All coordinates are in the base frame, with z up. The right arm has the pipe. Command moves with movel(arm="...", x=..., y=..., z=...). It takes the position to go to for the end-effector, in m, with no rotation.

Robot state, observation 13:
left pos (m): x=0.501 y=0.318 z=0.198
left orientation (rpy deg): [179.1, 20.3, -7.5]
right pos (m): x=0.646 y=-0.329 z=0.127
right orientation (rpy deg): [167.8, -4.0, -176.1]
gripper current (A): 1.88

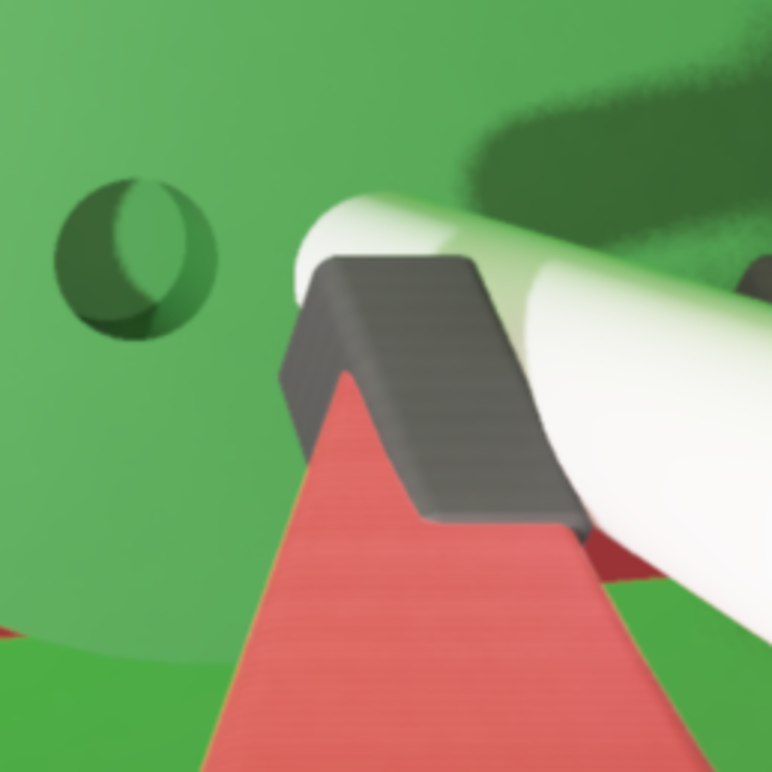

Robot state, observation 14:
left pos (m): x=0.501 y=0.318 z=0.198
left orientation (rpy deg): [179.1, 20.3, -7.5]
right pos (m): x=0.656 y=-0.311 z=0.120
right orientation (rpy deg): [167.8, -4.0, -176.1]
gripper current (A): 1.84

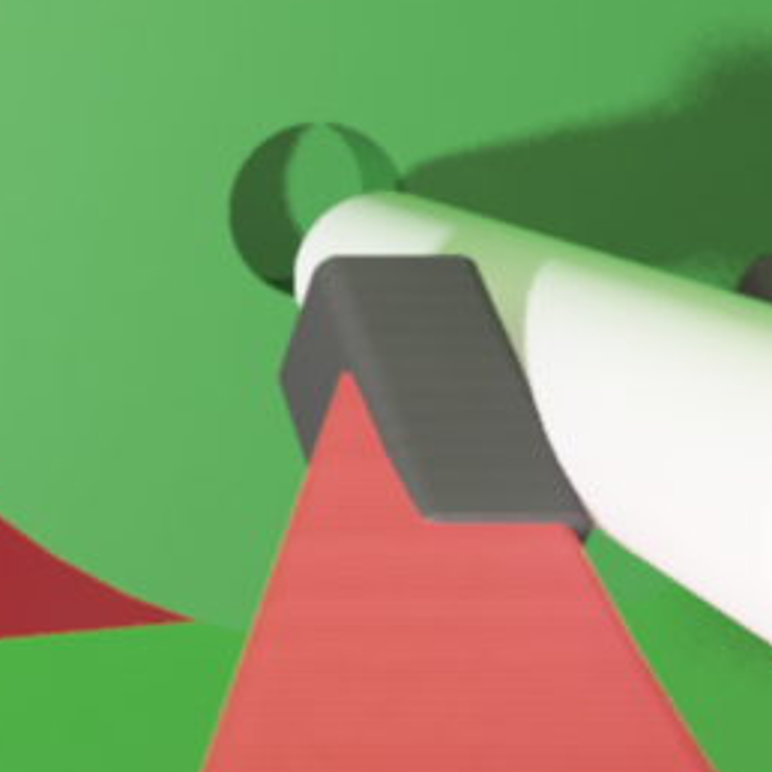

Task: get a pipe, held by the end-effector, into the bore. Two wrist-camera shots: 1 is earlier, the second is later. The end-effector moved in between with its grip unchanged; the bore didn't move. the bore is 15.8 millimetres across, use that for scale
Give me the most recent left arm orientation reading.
[179.1, 20.3, -7.5]
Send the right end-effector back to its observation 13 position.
movel(arm="right", x=0.646, y=-0.329, z=0.127)
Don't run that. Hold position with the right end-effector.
movel(arm="right", x=0.656, y=-0.311, z=0.120)
